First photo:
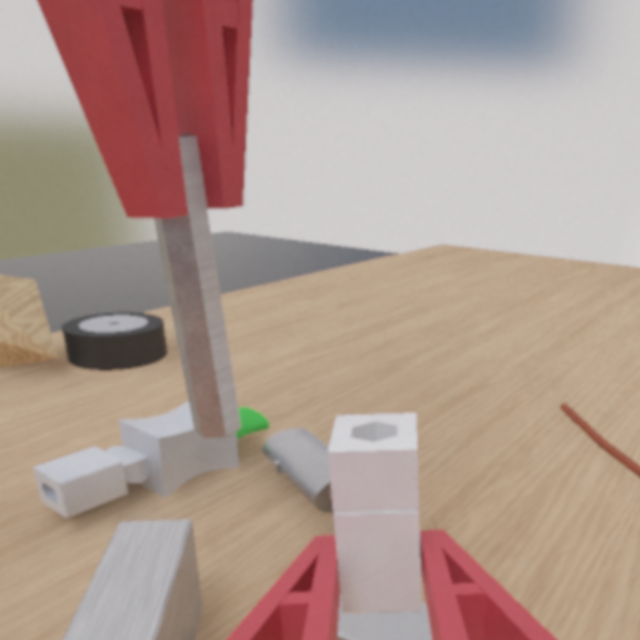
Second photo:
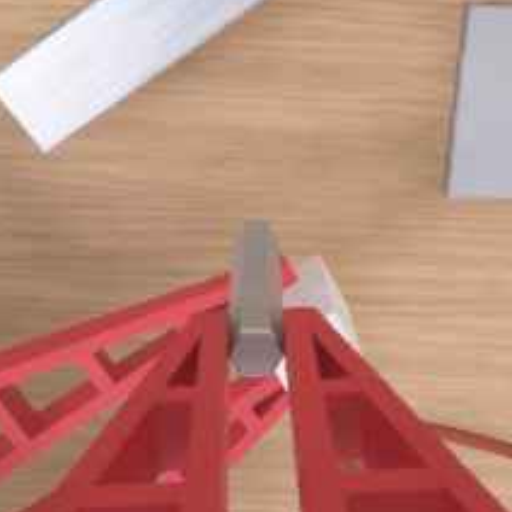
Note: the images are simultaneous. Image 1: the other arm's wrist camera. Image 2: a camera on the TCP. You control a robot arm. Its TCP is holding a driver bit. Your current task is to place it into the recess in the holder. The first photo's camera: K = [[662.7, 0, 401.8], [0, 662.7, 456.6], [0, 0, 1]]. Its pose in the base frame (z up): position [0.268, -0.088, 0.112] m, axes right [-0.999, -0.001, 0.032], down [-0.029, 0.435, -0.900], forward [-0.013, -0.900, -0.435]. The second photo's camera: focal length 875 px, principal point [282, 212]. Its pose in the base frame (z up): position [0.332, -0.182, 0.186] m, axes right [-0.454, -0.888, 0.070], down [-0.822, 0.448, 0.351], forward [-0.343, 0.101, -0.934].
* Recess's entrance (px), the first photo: [374, 431]
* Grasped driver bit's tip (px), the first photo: [218, 431]
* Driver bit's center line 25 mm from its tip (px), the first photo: [182, 223]
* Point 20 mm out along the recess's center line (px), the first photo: [365, 266]
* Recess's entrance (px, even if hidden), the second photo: [314, 359]
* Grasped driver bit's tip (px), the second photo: [255, 238]
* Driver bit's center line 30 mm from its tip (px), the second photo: [255, 336]
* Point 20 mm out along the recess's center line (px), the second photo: [329, 436]
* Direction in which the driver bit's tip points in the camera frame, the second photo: [-0.03, -0.30, 0.95]
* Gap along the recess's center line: 0 mm
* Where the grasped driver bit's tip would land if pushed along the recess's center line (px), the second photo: [255, 237]
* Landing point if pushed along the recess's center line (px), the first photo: [218, 432]
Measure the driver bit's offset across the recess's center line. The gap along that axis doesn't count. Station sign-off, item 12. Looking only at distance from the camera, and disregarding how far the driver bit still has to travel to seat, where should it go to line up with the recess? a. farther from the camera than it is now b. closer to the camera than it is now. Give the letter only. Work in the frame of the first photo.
b
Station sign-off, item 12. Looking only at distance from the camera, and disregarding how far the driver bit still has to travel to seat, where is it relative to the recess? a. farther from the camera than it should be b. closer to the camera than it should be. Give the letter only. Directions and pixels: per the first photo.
a
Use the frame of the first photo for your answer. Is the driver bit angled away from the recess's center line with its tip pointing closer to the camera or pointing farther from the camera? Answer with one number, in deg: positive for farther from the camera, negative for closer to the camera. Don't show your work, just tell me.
1
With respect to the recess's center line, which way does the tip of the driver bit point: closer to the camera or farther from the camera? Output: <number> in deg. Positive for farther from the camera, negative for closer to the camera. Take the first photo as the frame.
1
